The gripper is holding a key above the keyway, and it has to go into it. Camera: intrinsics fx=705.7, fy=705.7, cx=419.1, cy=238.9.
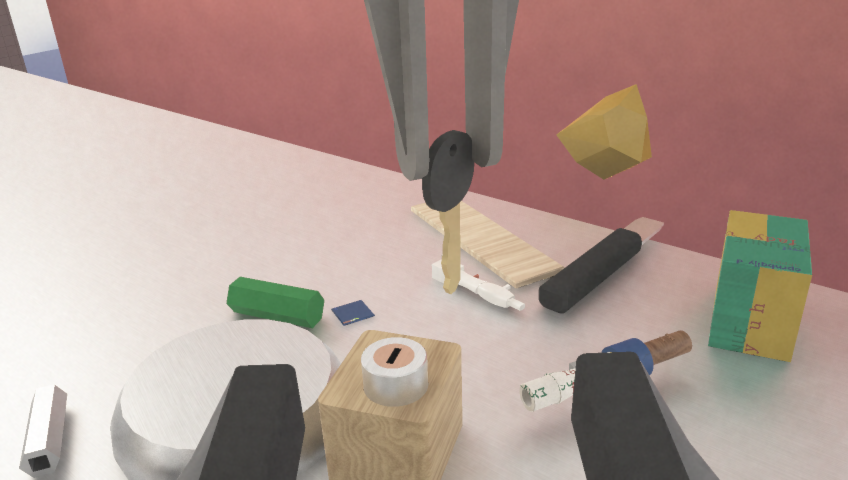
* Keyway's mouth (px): (393, 355)
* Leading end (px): (450, 291)
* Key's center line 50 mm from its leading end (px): (448, 156)
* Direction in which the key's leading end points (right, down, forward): [0.03, 0.87, 0.49]
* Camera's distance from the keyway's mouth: 25.8 cm
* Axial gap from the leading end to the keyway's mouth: 26 mm
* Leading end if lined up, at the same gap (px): (389, 294)
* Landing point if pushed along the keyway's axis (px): (452, 353)
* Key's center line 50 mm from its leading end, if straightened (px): (447, 153)
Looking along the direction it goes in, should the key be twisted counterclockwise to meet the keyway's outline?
Yes.
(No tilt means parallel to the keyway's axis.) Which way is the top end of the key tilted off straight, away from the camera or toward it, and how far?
Toward the camera, 2 degrees
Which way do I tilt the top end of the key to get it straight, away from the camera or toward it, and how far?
Away from the camera, 2 degrees
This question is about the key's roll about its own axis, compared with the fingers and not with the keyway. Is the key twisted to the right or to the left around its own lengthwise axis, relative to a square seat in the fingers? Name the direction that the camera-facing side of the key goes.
Right
